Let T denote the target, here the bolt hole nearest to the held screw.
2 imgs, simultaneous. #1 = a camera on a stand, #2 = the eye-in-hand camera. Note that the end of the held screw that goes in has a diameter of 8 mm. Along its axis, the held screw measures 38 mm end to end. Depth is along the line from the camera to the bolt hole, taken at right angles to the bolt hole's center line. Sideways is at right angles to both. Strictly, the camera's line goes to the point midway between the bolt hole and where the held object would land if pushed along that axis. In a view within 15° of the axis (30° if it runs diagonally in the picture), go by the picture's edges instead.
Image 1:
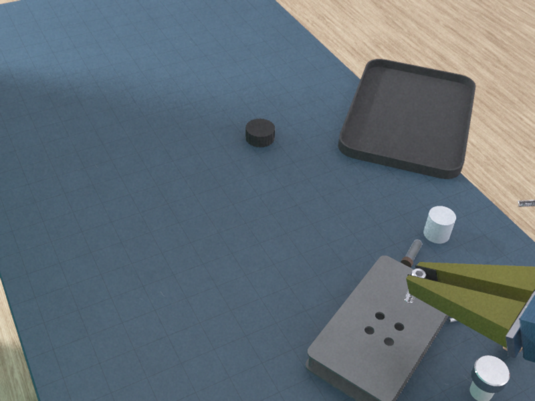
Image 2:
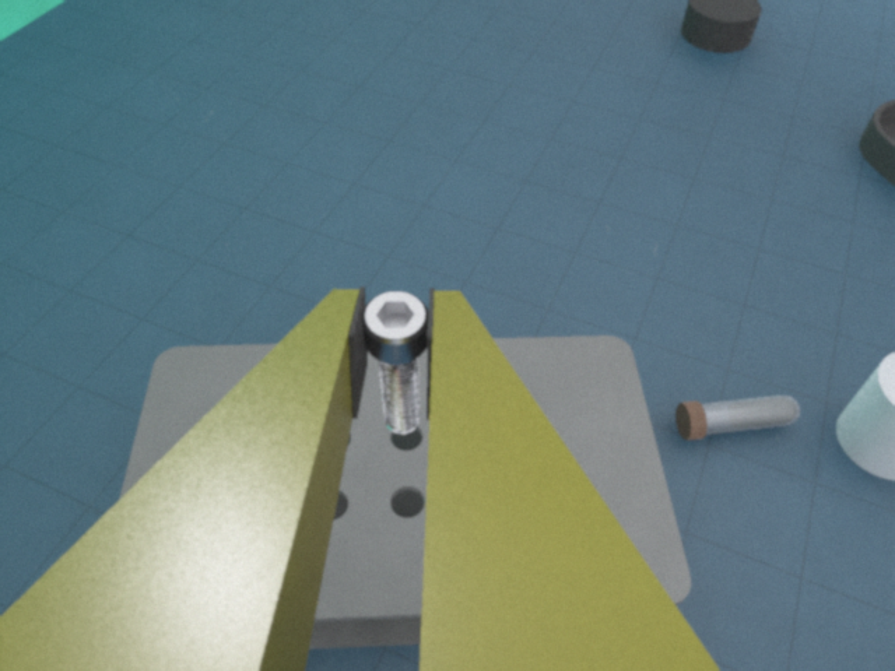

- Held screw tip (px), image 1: [408, 299]
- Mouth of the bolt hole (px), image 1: [399, 326]
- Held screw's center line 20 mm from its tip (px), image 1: [414, 286]
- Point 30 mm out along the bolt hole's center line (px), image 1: [405, 307]
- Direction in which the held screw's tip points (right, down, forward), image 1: [-0.08, 0.69, 0.72]
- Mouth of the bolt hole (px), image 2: [407, 501]
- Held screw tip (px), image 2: [402, 419]
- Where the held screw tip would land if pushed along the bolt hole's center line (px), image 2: [407, 505]
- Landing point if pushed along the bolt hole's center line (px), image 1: [400, 327]
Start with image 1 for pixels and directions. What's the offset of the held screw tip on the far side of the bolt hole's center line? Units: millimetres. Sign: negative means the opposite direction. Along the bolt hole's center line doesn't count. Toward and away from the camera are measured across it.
0
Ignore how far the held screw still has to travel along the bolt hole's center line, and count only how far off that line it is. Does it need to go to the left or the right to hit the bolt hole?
left
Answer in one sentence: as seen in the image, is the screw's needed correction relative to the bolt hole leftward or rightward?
Its needed correction is leftward.
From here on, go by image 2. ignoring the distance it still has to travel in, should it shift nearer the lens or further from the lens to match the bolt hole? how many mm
further from the lens, 1 mm
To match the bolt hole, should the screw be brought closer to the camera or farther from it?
Farther
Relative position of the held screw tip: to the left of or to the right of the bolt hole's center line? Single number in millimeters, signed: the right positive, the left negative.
0
